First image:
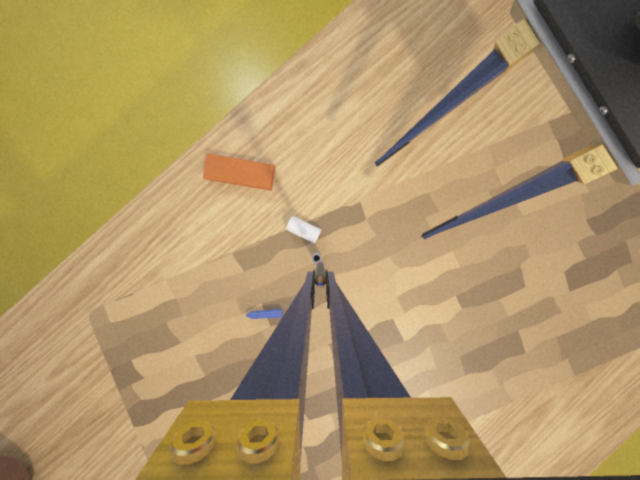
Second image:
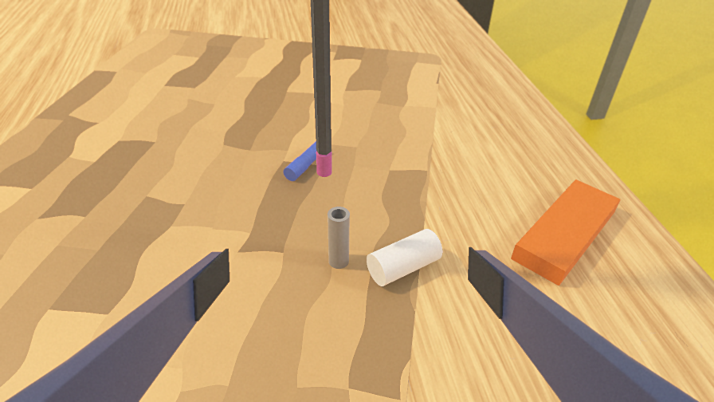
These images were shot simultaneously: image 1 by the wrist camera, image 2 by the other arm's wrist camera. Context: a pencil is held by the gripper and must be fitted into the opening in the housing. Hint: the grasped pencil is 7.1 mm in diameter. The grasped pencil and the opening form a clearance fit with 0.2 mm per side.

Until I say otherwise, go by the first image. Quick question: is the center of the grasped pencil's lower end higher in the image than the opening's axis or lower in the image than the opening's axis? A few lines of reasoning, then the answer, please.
Leading end at (320, 264), opening at (316, 258)
Gap along the axis ≈ 25.8 mm
Pushed straight in, it lands at (320, 263)
Its miss has a component of 4.9 px toward the bottom of the picture
Scale that way ≈ 0.94 px/mm
Offset = 4.9 / 0.94 = 5.2 mm
Final answer: Lower
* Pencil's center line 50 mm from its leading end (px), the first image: (320, 269)
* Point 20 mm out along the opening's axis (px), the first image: (316, 259)
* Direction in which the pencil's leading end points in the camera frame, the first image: [-0.02, 0.00, 1.00]
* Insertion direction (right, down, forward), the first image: [-0.02, 0.00, 1.00]
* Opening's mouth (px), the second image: (338, 214)
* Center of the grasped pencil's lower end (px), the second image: (324, 173)
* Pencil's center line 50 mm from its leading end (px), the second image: (321, 75)
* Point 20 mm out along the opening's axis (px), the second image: (338, 182)
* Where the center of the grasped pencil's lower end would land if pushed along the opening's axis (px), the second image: (325, 214)
